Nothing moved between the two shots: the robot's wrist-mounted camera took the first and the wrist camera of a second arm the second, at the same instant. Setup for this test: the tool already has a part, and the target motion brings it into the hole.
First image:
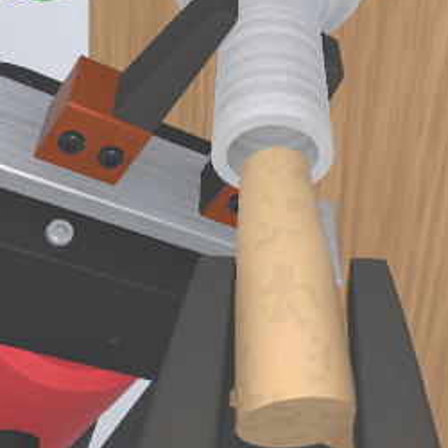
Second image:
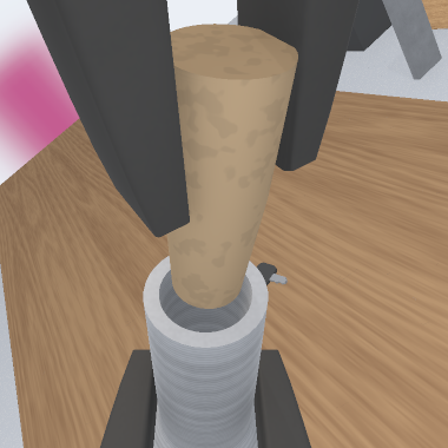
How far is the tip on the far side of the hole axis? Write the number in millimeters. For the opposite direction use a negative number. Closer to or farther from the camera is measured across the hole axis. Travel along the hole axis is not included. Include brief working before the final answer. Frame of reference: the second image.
The second image: tip at (207, 279), hole at (205, 291)
The first image: tip at (274, 170), hole at (272, 156)
Let g be the gap along the axis, d the offset away from the second image's camera, and s the offset to the right in the second image
s ≈ 0.2 mm
In the second image it looks 1.7 mm out along the axis: 0.61 g + 0.79 d = 1.7
In the first image it looks 2.0 mm out along the axis: 0.76 g - 0.54 d + 0.36 s = 2.0
Solving: g = 2.6 mm, d = 0.1 mm
Answer: 0.1
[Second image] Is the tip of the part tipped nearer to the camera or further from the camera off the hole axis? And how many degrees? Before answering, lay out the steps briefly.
If it were straight, the part would be seen about 39° from end-on
It's seen about 40° from end-on
Its rear end leans 40 - 39 = 1° further from the camera, so its tip points nearer to the camera
Answer: nearer, 1°
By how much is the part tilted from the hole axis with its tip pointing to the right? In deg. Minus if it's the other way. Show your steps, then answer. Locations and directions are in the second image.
Tip at (207, 279)
30 mm back along its center line: (223, 99)
If it were straight, that would be at (207, 101)
The difference has a component of 15.9 px to the right
At about 9.22 px/mm, that's 15.9 / 9.22 = 1.7 mm
Its rear end leans asin(1.7 / 30) = 3° that way, so its tip points to the left
Answer: -3
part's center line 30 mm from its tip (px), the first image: (293, 371)
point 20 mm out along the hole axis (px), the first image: (275, 273)
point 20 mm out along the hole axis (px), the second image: (205, 191)
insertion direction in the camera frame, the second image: [0.00, 0.77, 0.64]
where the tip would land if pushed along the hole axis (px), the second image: (207, 290)
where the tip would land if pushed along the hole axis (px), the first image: (274, 156)
